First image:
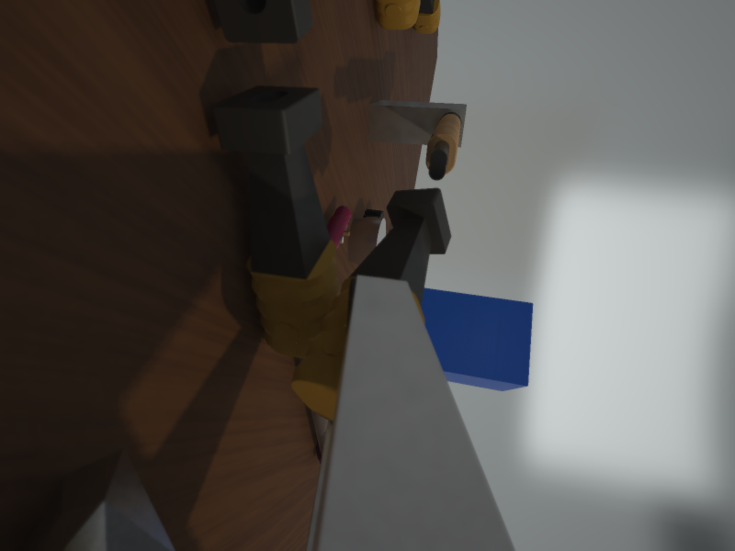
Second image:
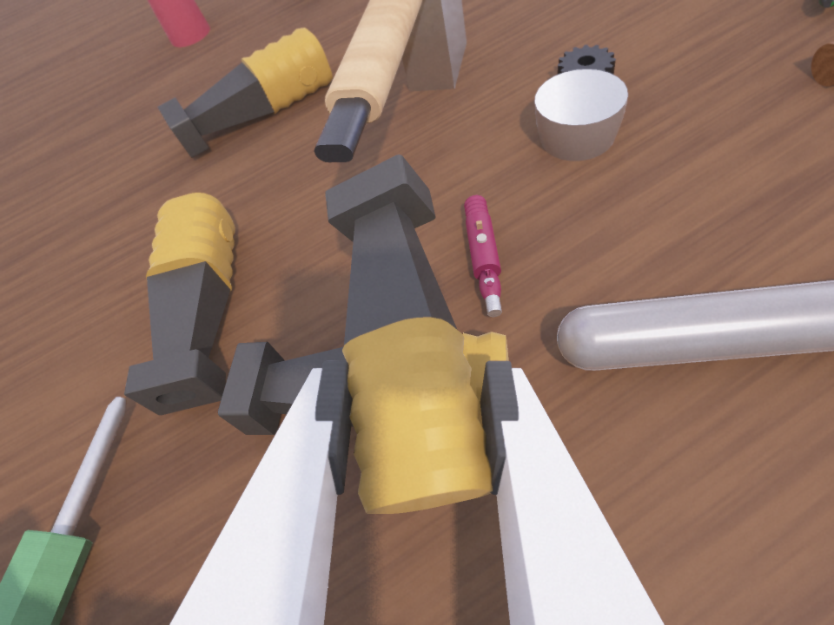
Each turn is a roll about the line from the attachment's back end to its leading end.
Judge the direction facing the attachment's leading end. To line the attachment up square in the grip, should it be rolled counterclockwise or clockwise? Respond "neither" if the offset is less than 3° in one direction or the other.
Counterclockwise
